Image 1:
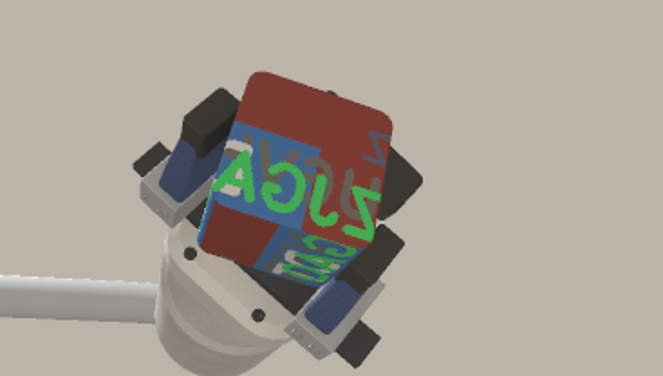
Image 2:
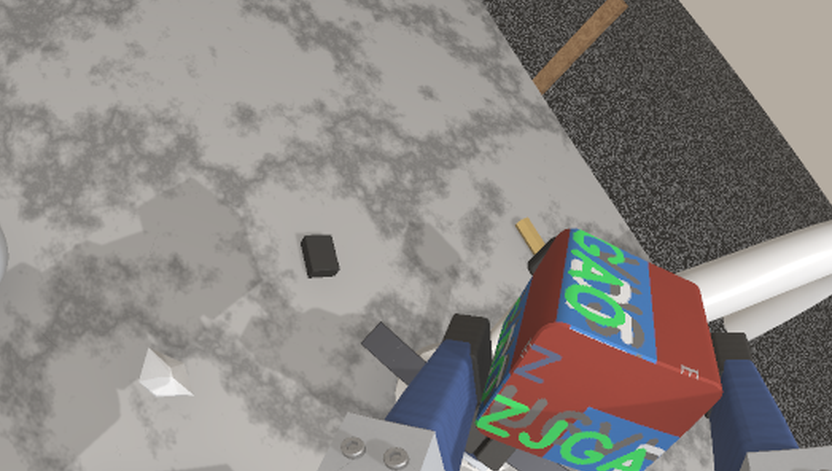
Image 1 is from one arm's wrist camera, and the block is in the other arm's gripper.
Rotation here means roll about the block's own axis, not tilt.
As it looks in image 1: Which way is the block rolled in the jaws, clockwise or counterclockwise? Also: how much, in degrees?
Counterclockwise, 26 degrees
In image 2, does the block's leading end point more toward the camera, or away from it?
Away
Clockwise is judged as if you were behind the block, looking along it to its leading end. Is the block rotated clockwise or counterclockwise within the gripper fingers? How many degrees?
Clockwise, 26 degrees
